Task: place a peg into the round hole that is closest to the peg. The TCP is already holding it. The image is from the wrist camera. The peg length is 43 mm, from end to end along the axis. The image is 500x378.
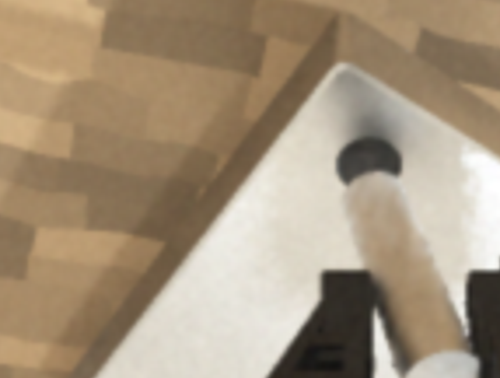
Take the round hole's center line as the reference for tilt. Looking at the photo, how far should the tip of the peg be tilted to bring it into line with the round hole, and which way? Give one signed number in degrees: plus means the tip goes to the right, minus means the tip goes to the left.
12°

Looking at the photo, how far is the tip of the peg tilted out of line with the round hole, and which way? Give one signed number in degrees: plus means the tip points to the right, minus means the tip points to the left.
-12°
